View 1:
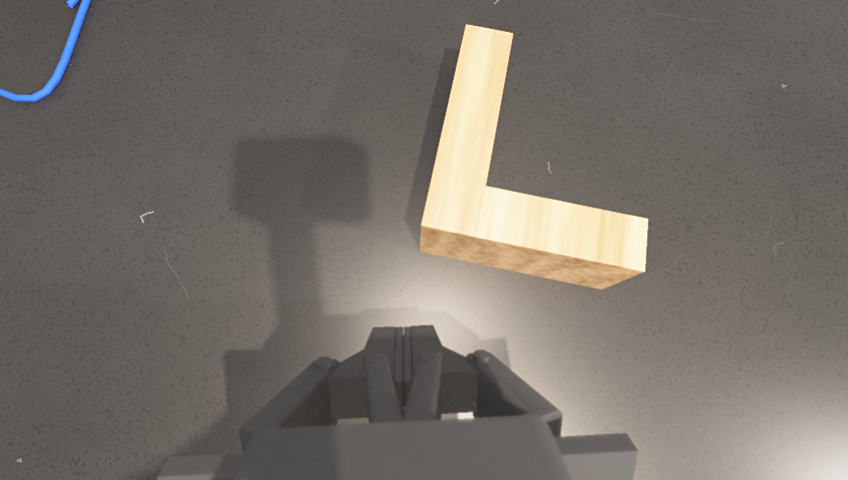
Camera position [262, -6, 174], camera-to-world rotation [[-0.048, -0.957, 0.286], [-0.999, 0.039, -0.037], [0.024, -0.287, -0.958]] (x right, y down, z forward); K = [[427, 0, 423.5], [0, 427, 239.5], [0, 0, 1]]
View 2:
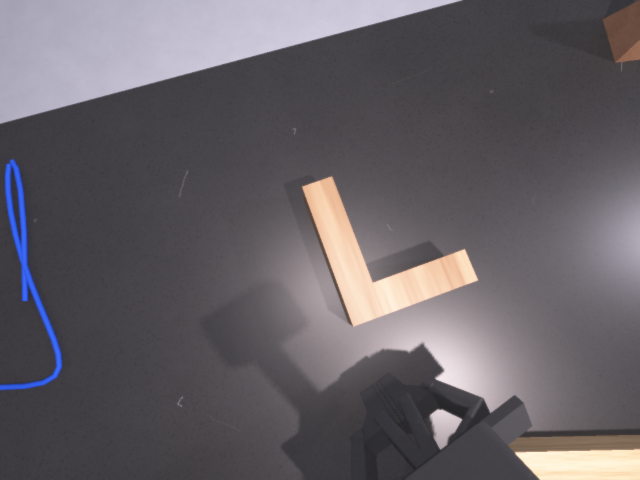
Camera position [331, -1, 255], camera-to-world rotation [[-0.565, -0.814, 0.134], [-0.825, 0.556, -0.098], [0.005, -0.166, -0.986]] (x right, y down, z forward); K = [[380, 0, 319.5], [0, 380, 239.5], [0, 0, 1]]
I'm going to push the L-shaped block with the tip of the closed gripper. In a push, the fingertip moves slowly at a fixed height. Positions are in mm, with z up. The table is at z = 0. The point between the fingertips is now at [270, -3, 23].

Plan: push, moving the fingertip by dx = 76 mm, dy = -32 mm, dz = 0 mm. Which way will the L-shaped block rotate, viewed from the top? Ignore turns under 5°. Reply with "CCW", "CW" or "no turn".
CW

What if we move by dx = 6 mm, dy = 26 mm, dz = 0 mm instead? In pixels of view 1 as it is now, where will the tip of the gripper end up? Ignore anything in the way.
[327, 331]

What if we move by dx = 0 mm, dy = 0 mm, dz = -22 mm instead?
[405, 347]

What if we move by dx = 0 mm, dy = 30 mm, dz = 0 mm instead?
[317, 348]
